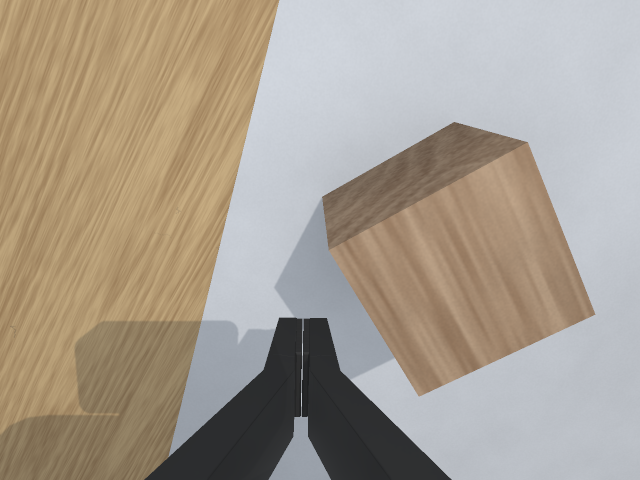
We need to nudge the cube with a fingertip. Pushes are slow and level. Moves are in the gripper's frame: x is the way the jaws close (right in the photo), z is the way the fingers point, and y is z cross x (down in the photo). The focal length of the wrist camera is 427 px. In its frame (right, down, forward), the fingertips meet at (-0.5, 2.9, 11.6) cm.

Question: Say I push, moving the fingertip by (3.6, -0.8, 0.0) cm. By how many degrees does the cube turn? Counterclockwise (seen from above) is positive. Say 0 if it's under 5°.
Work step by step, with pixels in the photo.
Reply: The push goes from (302, 348) to (437, 324).
In the photo, it goes mostly right.
The center of mass is at (438, 246). Projected to the push's height, it's at (457, 270).
The push's line passes below the center of mass.
Pushing right, below the center of mass, turns it counterclockwise.
Answer: 19

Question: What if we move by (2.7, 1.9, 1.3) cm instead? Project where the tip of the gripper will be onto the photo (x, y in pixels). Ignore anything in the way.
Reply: (385, 374)

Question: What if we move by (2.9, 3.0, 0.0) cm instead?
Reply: (396, 433)

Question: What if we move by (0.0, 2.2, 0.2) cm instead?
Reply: (301, 409)

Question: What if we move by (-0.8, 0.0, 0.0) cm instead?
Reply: (274, 347)
